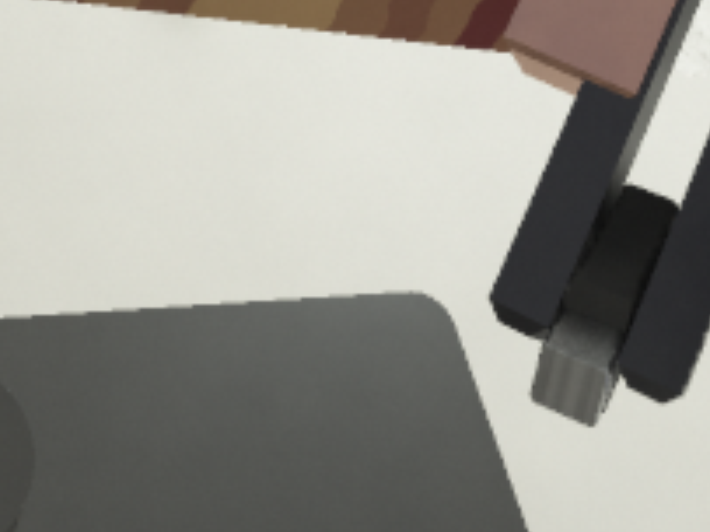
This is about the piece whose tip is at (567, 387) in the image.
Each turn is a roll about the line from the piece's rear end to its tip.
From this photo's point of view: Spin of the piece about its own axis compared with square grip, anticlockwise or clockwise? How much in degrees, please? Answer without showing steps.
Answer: 4° anticlockwise
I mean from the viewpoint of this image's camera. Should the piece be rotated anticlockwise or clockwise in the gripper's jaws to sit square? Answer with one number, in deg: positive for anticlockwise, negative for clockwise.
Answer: -4
